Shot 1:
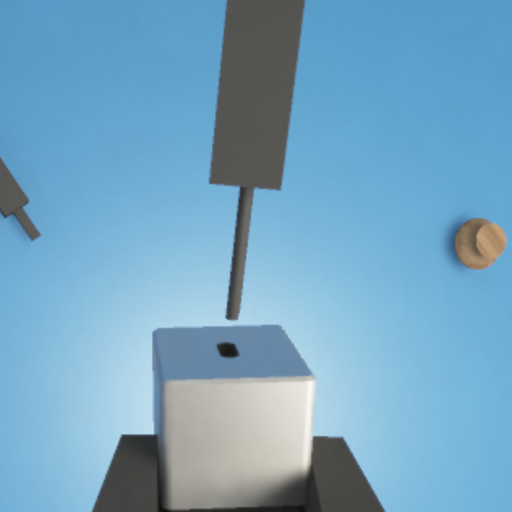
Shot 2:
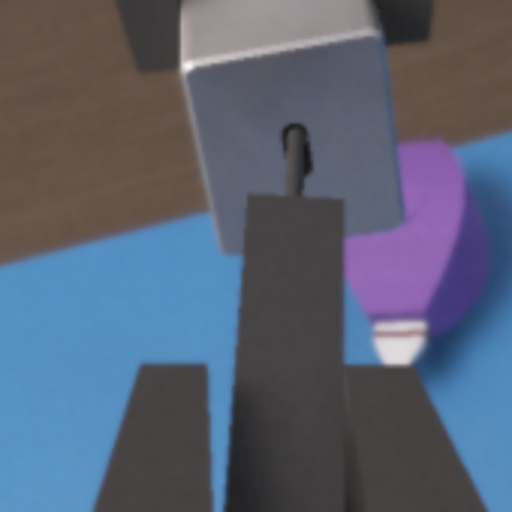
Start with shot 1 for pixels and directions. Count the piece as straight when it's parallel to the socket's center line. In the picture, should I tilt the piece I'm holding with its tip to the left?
No
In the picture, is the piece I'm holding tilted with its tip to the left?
Yes
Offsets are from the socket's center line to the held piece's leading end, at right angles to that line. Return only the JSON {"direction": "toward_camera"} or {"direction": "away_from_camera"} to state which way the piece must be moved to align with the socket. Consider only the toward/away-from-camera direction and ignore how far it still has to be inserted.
{"direction": "away_from_camera"}
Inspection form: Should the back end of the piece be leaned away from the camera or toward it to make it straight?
The back end should be leaned 3° toward the camera.
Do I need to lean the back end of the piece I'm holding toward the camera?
Yes.
